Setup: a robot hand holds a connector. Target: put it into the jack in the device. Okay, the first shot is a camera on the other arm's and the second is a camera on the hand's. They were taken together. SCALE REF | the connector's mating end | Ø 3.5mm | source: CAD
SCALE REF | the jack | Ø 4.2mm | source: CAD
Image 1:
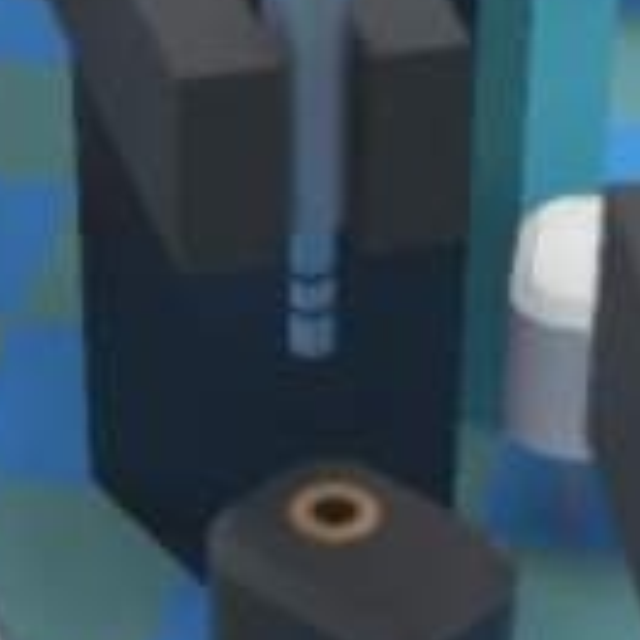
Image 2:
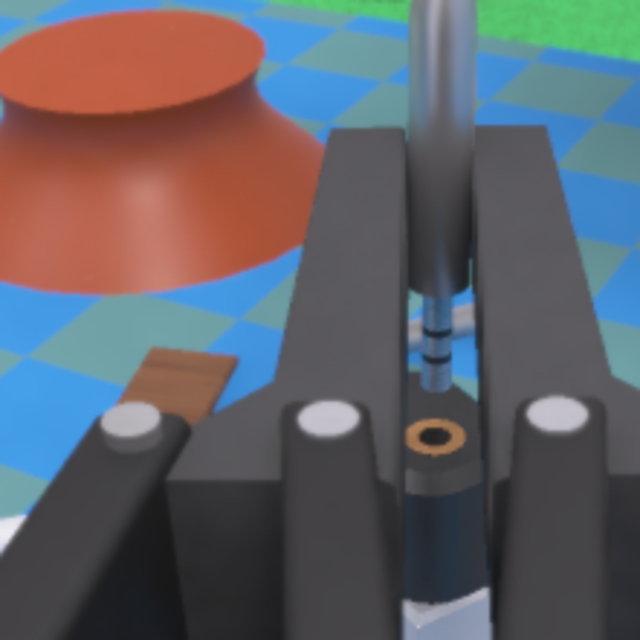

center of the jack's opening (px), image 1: x=334, y=511
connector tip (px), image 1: x=312, y=349
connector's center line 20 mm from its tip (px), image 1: x=309, y=147
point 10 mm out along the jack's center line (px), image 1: x=336, y=417
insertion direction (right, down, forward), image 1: [0.03, 0.82, 0.57]
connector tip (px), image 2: x=436, y=387
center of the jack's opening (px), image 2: x=434, y=437
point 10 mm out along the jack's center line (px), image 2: x=434, y=368
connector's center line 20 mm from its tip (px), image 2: x=439, y=233
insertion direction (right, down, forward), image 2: [0.00, 0.89, 0.46]
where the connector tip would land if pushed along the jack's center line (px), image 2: x=436, y=471
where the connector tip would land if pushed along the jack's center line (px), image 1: x=311, y=462
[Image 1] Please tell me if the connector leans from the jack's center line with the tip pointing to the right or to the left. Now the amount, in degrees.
right, 1°
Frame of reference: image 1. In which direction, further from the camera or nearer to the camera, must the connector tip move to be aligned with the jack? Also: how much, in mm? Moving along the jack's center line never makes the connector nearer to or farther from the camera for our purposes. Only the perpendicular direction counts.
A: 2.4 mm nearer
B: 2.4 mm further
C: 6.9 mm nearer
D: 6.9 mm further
C
